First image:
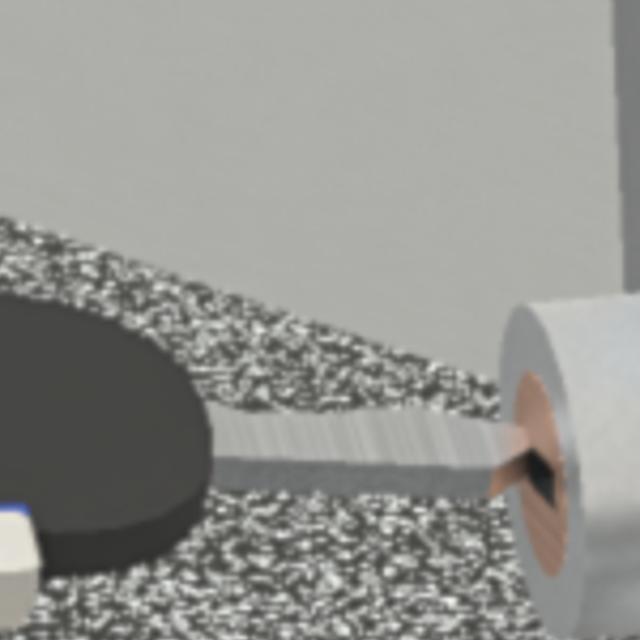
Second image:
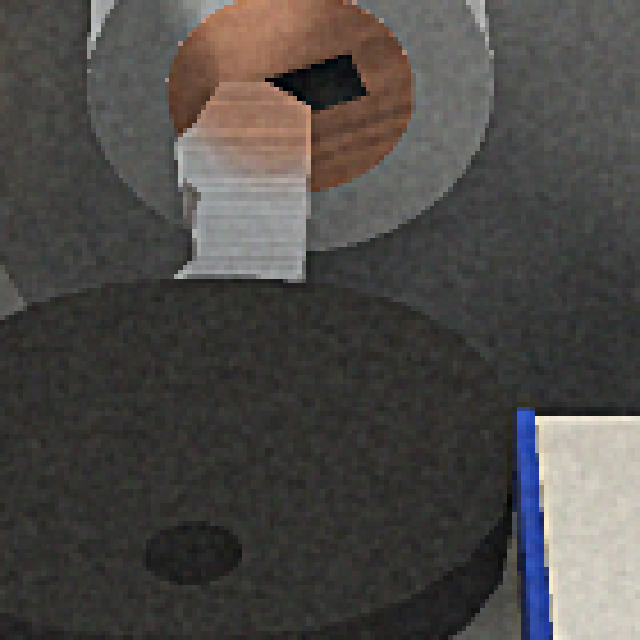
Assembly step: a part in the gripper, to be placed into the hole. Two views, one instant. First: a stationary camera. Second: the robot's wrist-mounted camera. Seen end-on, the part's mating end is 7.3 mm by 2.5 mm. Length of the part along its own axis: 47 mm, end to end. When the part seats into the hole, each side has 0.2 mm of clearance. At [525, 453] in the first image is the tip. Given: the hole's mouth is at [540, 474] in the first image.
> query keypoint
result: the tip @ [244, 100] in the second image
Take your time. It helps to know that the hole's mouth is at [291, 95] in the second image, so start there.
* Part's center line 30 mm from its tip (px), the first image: [61, 433]
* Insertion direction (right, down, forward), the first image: [0.94, -0.15, 0.31]
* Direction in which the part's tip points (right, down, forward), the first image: [0.93, -0.01, 0.37]
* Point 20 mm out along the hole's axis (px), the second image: [299, 340]
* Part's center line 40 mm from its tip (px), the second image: [197, 560]
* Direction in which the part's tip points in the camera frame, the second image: [0.00, -0.58, 0.81]
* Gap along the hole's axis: 0.4 mm
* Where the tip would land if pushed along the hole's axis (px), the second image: [244, 96]
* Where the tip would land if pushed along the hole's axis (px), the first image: [530, 452]
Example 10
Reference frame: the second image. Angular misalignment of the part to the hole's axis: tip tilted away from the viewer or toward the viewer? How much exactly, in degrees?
Away, 8°
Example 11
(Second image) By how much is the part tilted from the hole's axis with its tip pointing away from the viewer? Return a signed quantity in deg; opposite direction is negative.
+8
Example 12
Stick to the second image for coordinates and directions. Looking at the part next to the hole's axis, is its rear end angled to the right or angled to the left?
Left
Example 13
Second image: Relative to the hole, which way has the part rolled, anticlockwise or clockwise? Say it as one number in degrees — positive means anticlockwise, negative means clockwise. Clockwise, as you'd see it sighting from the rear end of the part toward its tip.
-20
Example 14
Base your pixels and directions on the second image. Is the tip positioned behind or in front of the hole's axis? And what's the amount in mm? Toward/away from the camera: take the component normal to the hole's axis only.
Behind, 0.1 mm
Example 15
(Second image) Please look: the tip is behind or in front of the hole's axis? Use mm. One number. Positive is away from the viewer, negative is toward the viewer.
+0.1
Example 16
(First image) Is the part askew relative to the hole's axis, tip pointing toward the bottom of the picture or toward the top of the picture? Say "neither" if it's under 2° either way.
Down
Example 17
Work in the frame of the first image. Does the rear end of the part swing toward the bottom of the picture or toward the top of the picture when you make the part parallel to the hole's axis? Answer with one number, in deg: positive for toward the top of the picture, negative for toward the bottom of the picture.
-8
